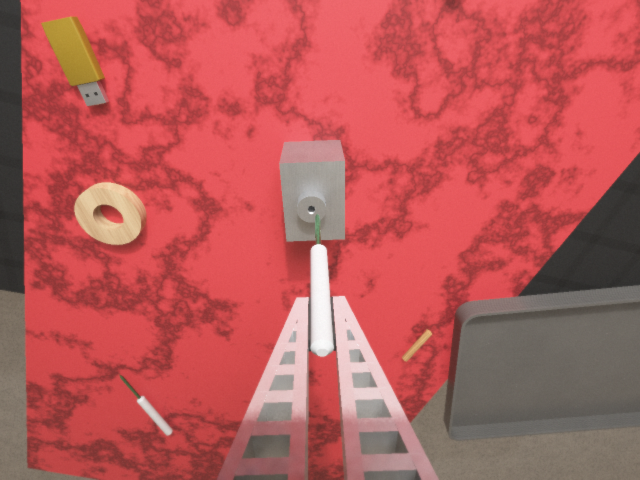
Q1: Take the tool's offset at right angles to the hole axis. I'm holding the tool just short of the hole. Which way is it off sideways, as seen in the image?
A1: Right.
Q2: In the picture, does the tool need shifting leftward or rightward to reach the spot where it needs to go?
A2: It needs shifting leftward.
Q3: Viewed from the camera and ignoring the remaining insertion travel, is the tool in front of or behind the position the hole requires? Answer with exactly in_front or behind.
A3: in_front
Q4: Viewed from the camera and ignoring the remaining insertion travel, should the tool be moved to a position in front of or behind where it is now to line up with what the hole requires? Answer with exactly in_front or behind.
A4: behind
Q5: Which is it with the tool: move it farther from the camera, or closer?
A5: Move it farther from the camera, 2 mm.
